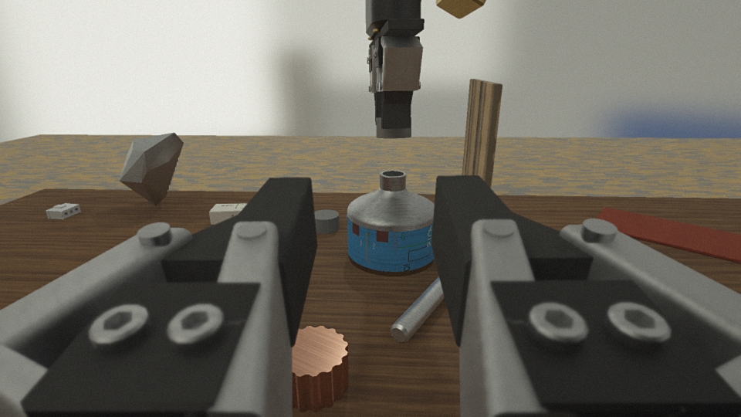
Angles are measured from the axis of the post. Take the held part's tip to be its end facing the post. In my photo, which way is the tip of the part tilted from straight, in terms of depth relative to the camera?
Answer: Toward the camera
